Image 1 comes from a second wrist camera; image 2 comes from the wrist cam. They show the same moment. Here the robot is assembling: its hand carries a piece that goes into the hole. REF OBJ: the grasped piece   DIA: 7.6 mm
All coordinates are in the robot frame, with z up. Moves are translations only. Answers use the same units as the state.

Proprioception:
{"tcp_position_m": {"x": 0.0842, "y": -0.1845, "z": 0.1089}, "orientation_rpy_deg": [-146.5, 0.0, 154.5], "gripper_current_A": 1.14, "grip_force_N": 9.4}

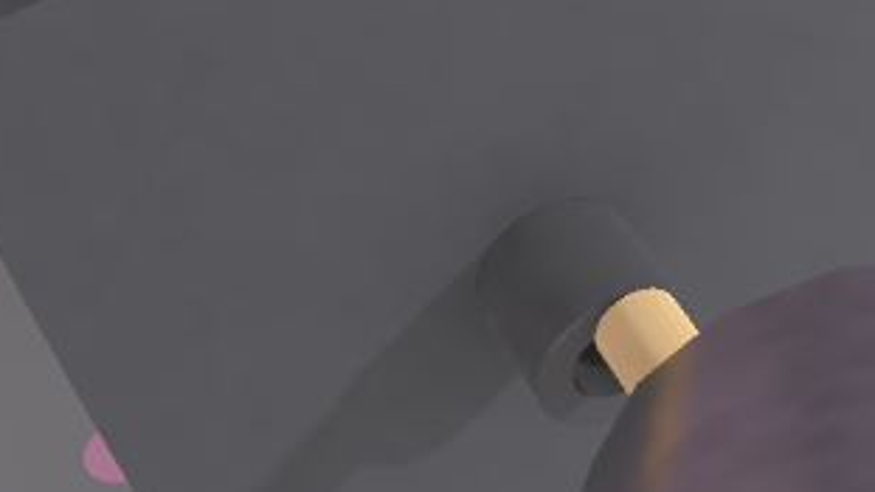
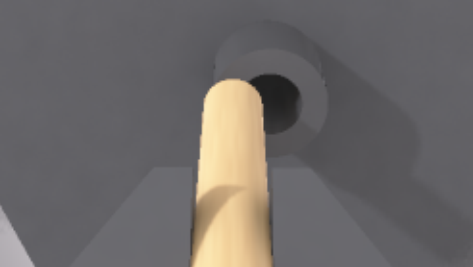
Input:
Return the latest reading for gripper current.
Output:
1.14 A
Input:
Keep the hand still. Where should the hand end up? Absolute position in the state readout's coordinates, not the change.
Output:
{"x": 0.0842, "y": -0.1845, "z": 0.1089}
